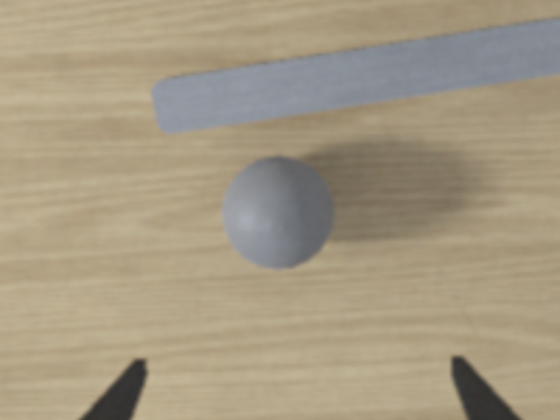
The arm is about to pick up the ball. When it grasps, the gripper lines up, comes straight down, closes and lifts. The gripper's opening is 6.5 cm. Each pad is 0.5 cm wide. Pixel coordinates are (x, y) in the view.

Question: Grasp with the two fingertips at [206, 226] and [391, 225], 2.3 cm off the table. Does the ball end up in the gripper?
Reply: Yes
